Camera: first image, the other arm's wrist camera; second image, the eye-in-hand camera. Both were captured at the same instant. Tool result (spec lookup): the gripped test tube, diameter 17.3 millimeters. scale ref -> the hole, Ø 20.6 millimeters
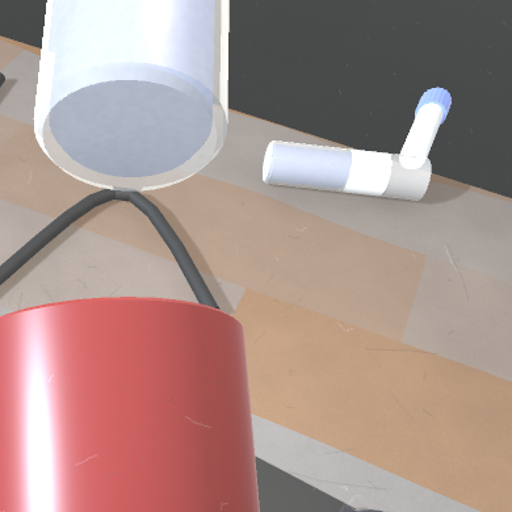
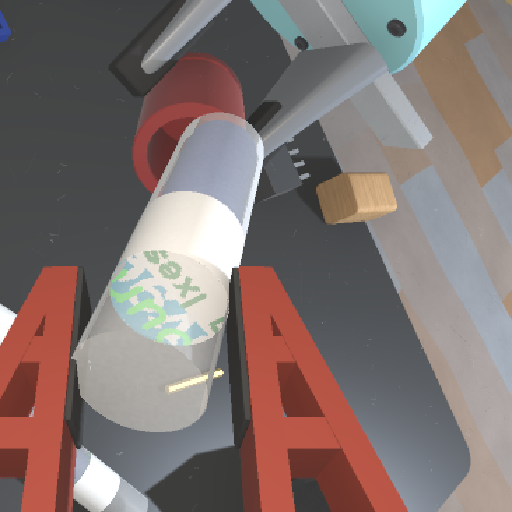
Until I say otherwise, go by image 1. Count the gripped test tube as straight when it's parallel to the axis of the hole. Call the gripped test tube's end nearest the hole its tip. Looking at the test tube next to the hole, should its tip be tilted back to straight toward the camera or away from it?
Its tip should be tilted back away from the camera.
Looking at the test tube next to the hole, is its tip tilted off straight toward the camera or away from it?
Its tip is tilted off toward the camera.
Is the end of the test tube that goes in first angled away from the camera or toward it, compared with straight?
toward
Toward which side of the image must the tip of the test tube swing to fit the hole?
Right
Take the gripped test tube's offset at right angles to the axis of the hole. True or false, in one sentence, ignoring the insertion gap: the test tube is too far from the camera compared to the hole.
False, it is not too far from the camera.
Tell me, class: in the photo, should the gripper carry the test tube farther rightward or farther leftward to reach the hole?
It should carry it farther leftward.
